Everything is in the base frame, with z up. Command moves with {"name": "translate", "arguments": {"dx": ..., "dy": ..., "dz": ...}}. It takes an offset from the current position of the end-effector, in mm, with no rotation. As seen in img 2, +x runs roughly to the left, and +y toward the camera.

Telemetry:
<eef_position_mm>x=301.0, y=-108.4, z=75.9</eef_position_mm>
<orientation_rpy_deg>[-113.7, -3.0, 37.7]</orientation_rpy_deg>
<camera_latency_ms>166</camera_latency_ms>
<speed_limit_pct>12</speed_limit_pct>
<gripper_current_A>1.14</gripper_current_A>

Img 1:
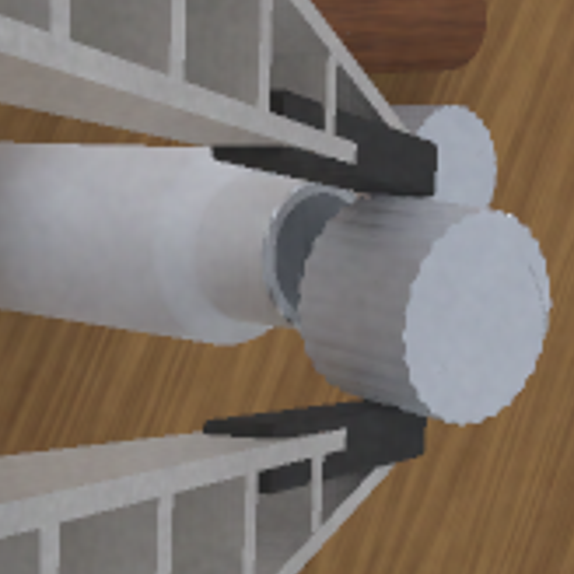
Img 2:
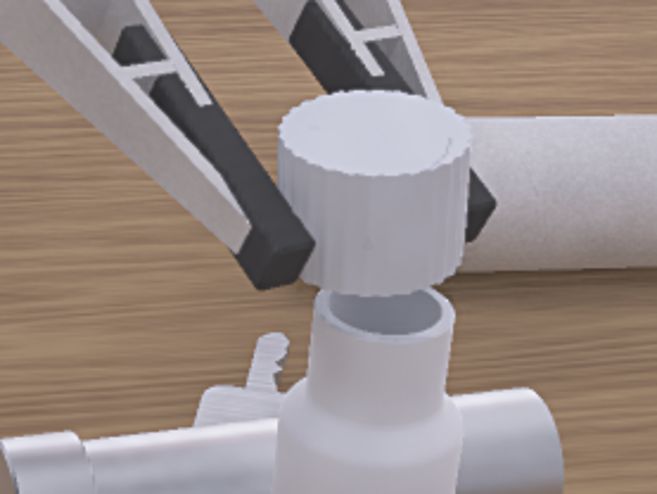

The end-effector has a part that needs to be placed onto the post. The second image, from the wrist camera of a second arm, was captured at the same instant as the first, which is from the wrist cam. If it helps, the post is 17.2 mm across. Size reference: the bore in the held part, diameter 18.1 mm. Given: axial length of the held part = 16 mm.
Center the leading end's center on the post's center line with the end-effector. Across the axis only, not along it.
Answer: {"name": "translate", "arguments": {"dx": -2.9, "dy": -2.3, "dz": 0.0}}
